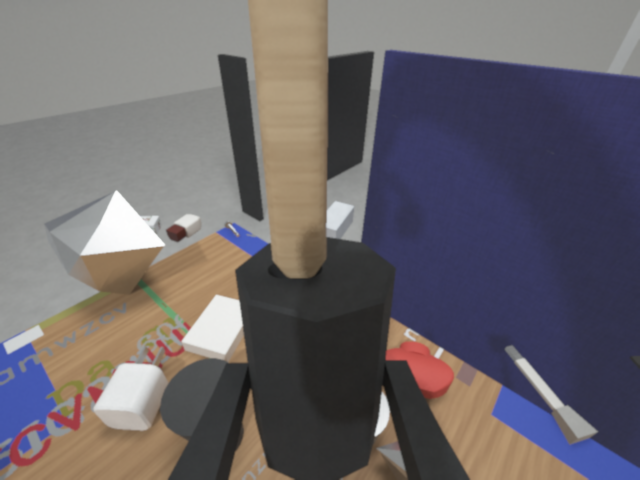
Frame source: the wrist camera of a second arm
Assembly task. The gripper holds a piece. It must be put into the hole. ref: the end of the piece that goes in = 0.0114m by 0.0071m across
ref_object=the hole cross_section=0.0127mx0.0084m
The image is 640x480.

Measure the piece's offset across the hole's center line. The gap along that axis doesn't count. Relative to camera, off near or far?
Near

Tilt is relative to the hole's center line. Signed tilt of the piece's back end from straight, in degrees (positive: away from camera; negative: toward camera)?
-4.9°

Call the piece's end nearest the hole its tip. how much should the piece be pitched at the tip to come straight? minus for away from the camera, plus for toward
+4.9°

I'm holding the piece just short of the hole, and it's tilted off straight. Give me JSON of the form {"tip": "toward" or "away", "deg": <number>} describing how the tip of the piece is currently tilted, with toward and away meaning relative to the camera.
{"tip": "away", "deg": 4.9}

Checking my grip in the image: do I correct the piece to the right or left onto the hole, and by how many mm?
Left, 1.1 mm

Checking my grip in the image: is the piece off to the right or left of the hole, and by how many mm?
Right, 1.1 mm
